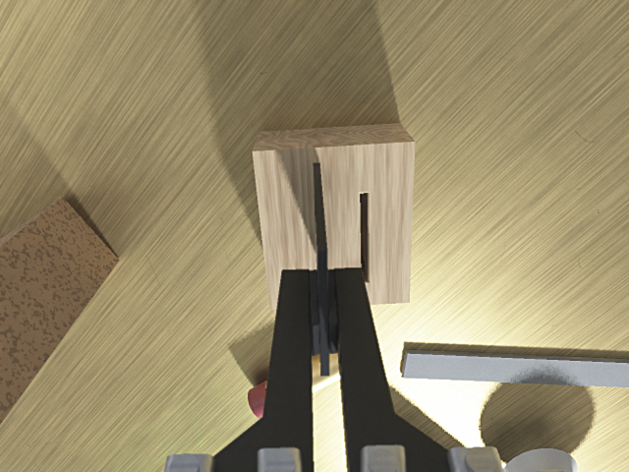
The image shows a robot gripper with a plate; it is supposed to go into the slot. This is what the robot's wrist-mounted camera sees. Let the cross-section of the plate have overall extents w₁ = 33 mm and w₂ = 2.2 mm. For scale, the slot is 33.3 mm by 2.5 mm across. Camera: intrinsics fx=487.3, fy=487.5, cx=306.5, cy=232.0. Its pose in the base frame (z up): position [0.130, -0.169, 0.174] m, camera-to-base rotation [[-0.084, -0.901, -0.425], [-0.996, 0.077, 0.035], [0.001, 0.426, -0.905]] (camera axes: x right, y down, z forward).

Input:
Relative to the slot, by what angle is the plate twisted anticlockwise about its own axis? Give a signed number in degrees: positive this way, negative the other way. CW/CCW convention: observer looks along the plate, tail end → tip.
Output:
-2
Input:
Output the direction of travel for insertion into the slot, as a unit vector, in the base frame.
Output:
[0.00, 0.00, -1.00]
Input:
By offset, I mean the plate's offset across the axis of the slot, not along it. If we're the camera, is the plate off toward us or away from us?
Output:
toward us
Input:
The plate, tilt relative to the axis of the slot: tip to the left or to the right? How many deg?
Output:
0 deg
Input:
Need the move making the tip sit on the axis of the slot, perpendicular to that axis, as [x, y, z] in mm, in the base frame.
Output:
[-11.8, -14.9, 0.0]
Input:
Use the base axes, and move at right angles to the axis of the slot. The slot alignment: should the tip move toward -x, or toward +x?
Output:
-x
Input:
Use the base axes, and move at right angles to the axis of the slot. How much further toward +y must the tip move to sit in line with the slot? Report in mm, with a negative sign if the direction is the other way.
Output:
-15
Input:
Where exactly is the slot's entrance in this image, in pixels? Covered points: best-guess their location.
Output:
[364, 239]
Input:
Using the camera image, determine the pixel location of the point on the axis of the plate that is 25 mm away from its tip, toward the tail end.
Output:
[319, 245]
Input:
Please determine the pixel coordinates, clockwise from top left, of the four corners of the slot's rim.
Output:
[359, 193], [367, 193], [368, 281], [361, 281]
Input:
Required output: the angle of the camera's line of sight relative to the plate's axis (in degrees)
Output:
23
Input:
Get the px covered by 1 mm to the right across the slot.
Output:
3.0
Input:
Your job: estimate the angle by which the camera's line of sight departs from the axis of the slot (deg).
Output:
27
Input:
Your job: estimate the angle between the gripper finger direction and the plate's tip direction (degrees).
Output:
10
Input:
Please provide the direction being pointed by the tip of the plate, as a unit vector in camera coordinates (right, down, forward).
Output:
[0.00, -0.43, 0.90]
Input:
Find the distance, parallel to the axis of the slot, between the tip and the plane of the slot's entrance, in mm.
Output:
0 mm
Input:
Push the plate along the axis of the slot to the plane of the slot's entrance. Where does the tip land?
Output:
[317, 210]
